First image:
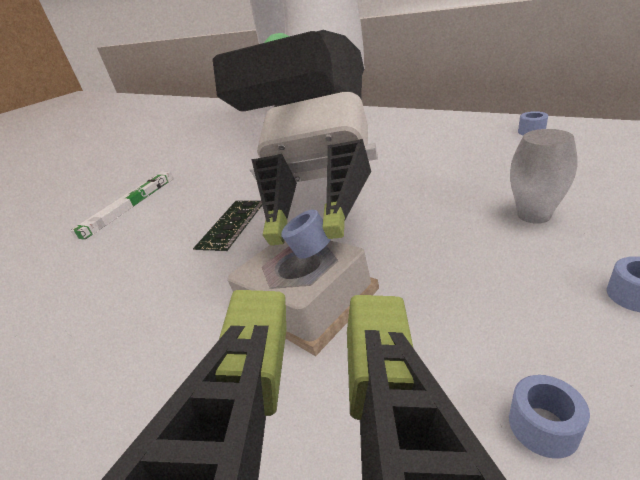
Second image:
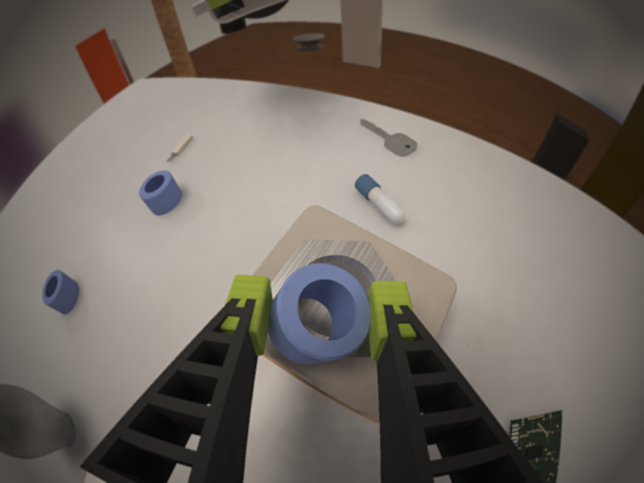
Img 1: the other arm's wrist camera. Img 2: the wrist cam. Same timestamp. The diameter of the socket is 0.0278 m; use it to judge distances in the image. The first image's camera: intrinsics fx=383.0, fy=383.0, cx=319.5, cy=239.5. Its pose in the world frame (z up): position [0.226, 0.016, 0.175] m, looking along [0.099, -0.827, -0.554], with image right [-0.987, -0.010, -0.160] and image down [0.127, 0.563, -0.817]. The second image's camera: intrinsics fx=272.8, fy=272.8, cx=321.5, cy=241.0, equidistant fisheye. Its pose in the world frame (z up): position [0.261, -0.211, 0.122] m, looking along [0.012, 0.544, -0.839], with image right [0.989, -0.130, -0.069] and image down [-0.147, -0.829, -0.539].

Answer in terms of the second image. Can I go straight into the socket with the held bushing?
No. Swing the held bushing's tail end 18° left, pivoting on its leading end. Move the held bushing 8.8 mm right and 12.6 mm to the far side. Then slide it straight in.
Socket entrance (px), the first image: [298, 263]
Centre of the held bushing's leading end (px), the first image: [314, 244]
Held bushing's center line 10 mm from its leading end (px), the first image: [305, 232]
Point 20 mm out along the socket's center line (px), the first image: [289, 236]
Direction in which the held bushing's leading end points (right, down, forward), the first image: [0.53, 0.75, 0.39]
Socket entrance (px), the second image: [336, 294]
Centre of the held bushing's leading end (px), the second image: [308, 323]
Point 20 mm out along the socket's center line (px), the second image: [341, 272]
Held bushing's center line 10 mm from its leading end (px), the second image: [318, 316]
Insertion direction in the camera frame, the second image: [-0.02, 0.49, 0.87]
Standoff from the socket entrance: 5.4 mm
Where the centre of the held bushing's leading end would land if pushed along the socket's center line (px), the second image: [308, 326]
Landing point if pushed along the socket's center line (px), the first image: [316, 251]
